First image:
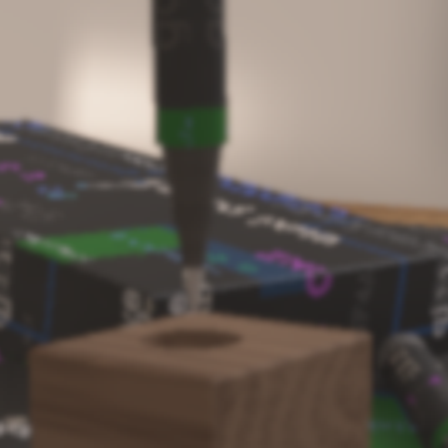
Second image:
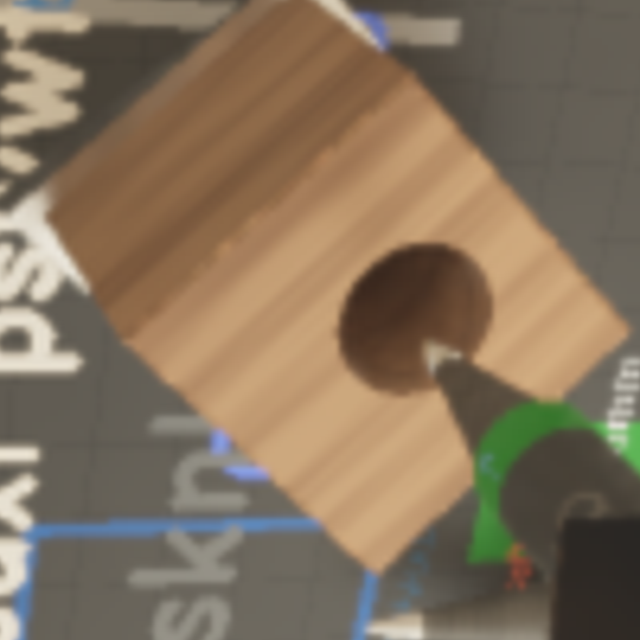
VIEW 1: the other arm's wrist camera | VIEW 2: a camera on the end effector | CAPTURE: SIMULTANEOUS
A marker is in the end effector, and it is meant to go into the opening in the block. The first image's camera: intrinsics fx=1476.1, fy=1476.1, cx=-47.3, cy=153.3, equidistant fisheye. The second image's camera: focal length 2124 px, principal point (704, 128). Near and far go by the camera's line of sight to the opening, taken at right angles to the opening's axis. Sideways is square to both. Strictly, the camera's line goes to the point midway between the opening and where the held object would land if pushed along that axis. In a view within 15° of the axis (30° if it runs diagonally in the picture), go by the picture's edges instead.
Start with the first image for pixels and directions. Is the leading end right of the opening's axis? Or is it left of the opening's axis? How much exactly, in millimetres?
right, 0.6 mm
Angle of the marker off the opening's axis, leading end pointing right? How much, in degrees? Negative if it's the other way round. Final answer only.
0.0
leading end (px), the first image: (194, 308)
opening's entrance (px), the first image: (191, 339)
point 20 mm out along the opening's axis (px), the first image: (189, 211)
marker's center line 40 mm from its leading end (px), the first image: (189, 49)
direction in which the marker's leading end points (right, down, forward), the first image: [0.03, 1.00, 0.07]
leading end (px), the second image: (427, 345)
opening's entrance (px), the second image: (416, 319)
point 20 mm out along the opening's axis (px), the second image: (497, 403)
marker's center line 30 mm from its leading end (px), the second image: (555, 483)
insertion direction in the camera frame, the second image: [-0.48, -0.31, 0.82]
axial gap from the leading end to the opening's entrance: 5.0 mm
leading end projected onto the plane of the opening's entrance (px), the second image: (407, 325)
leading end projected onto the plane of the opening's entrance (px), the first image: (194, 339)
